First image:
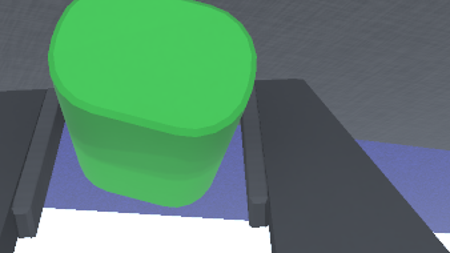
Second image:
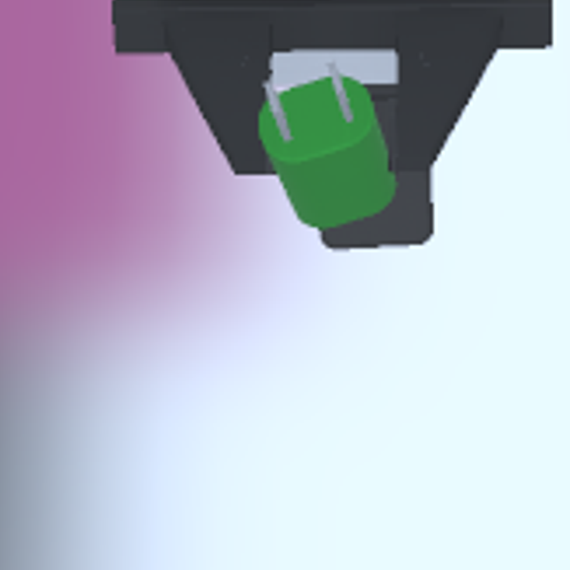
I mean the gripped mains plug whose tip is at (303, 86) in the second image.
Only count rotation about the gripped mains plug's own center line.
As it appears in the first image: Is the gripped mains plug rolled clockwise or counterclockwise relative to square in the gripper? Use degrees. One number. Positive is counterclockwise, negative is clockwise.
-16
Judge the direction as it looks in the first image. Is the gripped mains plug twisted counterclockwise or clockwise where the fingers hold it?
clockwise
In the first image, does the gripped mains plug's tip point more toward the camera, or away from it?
away
